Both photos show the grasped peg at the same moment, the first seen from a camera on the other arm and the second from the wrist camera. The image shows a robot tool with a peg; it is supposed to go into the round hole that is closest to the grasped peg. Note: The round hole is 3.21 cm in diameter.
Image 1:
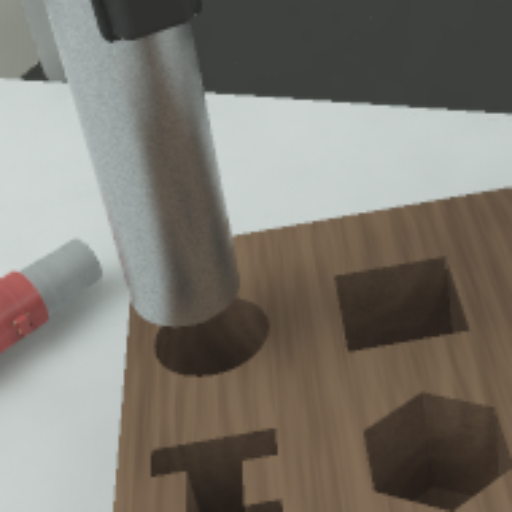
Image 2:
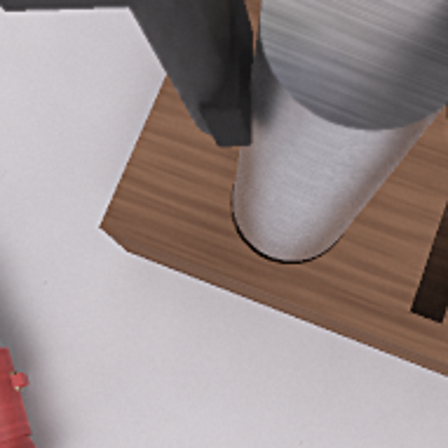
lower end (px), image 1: [185, 286]
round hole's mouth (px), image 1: [211, 335]
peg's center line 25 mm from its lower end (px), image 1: [168, 214]
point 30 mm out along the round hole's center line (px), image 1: [188, 249]
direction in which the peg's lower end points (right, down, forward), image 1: [0.09, 0.77, 0.63]
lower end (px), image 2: [292, 201]
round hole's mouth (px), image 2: [290, 203]
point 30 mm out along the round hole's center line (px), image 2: [288, 177]
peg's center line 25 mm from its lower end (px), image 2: [302, 177]
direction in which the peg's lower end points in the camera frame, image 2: [-0.09, 0.30, 0.95]
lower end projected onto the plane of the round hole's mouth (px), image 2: [293, 216]
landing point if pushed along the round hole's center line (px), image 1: [200, 341]
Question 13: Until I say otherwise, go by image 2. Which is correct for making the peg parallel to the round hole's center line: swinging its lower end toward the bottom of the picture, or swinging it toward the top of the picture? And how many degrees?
0 deg
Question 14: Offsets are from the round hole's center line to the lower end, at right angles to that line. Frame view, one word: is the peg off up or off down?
down
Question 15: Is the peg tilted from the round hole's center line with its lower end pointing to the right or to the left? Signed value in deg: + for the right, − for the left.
-6
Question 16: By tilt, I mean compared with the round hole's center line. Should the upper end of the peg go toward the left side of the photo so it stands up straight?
Yes
